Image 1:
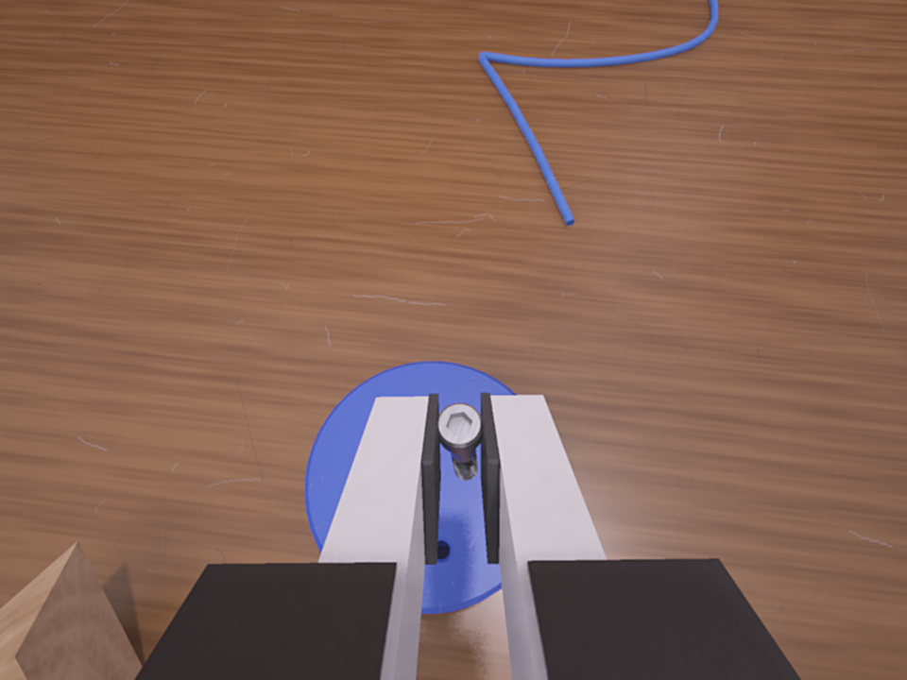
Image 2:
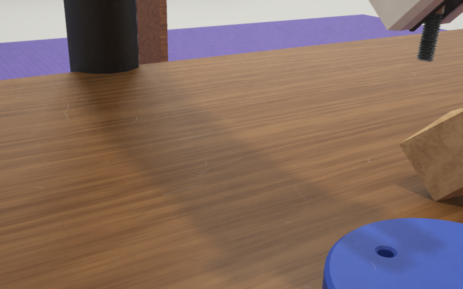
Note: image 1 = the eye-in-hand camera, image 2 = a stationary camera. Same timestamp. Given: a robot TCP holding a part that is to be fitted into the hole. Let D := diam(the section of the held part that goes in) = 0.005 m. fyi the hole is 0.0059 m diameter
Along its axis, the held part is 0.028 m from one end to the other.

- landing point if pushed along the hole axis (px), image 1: [464, 523]
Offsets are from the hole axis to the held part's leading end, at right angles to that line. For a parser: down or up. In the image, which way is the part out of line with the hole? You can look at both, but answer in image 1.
up
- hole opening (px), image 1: [441, 549]
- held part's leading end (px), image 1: [466, 469]
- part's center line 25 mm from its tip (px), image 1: [460, 429]
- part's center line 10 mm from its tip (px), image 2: [431, 25]
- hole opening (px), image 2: [386, 251]
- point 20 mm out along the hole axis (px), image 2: [393, 203]
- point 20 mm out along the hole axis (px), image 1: [438, 542]
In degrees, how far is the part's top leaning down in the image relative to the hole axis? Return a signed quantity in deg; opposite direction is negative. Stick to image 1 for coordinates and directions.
-2
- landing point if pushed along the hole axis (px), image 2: [391, 269]
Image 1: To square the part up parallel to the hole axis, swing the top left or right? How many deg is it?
right, 3°
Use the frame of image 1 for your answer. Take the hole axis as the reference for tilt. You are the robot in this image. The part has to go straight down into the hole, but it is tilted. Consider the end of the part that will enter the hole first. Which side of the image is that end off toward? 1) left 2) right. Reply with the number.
2
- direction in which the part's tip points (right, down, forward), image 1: [0.06, 0.49, 0.87]
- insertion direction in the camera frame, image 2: [-0.02, 0.93, 0.37]
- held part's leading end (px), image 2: [424, 59]
